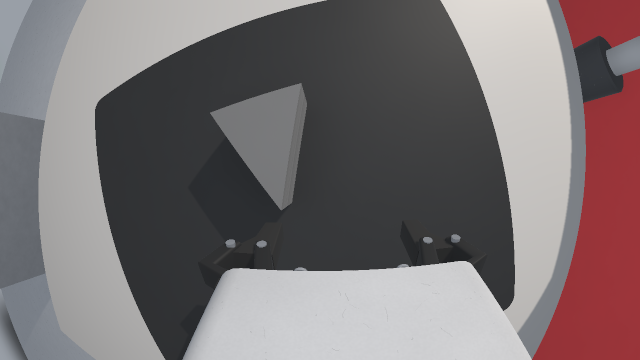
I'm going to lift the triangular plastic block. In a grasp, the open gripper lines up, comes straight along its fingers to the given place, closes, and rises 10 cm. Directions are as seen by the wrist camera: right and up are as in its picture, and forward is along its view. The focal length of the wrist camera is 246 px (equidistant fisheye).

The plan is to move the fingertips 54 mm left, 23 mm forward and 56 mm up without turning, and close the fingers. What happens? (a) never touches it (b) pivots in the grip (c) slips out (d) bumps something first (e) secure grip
e

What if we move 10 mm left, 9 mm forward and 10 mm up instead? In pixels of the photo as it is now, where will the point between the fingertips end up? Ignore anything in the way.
(324, 210)

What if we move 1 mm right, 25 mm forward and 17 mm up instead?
(340, 196)
